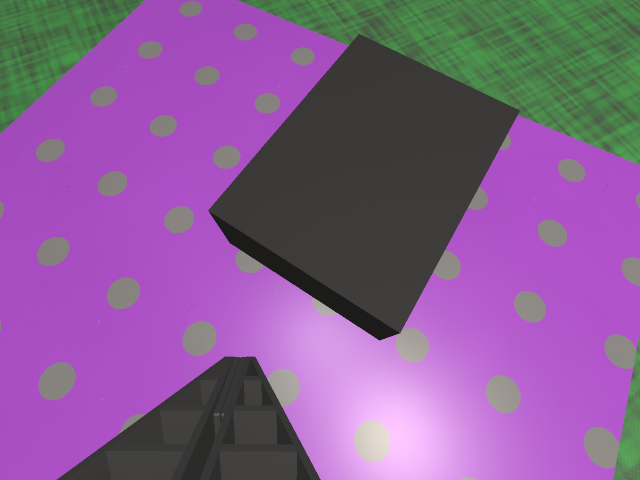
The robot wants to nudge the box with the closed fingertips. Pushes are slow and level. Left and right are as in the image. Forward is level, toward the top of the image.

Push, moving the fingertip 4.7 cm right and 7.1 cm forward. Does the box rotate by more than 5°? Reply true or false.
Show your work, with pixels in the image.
The push goes from [240, 371] to [351, 210].
In the image, it goes mostly up.
The center of mass is at [368, 179]. Projected to the push's height, it's at [366, 186].
The push's line passes through the center of mass.
Pushing up, through the center of mass, slides it with almost no turn.
Answer: false
